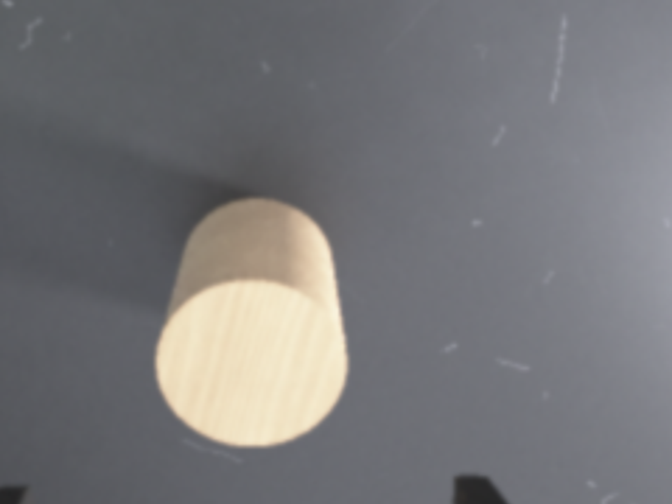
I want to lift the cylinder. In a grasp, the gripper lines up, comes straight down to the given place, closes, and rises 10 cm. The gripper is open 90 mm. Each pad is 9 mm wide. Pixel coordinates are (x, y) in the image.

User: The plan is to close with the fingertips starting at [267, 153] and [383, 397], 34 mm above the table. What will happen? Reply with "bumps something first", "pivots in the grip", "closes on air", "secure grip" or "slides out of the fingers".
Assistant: slides out of the fingers
